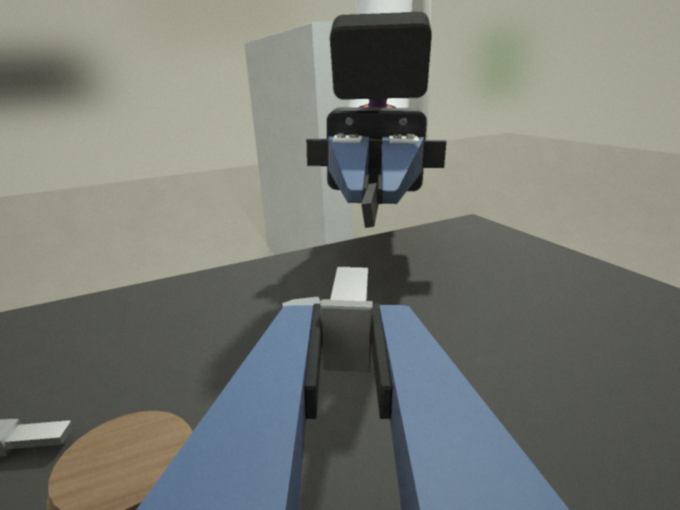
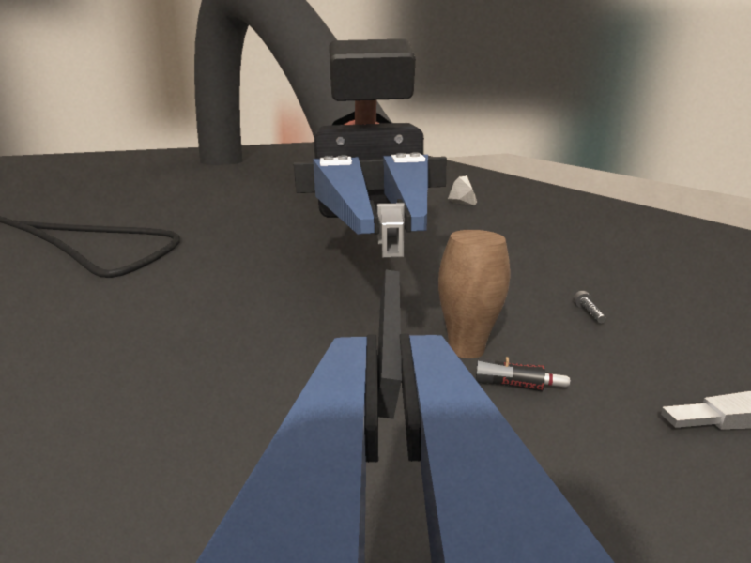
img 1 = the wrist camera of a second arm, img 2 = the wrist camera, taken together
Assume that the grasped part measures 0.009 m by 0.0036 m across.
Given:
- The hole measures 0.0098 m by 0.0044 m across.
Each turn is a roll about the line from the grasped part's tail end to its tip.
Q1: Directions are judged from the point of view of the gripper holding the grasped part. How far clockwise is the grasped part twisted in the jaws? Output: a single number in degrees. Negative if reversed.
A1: 10
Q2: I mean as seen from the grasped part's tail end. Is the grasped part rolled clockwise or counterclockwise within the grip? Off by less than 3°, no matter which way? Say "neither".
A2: clockwise
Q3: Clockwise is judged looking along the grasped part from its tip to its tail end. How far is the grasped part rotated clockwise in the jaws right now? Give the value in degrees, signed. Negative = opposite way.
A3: -10
